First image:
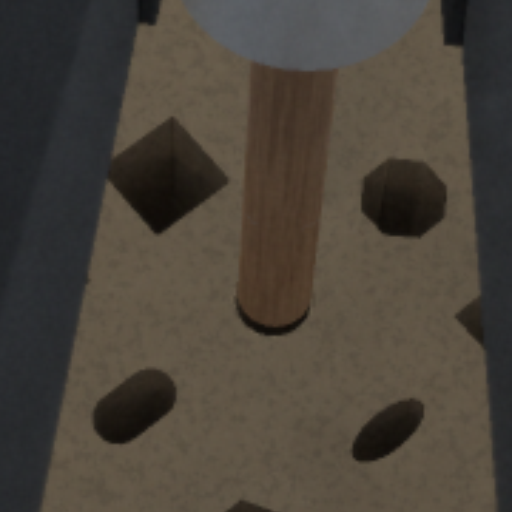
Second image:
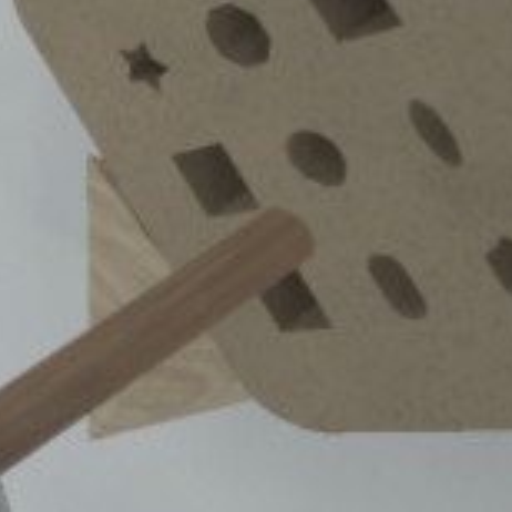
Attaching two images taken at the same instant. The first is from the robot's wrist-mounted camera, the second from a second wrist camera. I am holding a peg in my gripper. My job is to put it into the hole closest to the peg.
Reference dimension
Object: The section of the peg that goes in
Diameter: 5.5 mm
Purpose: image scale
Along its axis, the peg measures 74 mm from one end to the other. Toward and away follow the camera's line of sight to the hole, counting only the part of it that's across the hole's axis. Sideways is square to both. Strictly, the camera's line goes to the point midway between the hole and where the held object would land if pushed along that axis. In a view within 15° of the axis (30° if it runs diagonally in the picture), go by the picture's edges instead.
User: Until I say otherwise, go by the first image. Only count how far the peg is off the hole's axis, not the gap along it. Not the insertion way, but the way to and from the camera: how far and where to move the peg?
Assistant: 4.1 mm farther from the camera
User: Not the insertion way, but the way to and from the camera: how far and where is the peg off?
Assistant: 4.1 mm too close to the camera
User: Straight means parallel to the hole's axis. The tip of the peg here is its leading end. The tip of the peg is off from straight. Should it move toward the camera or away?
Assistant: away
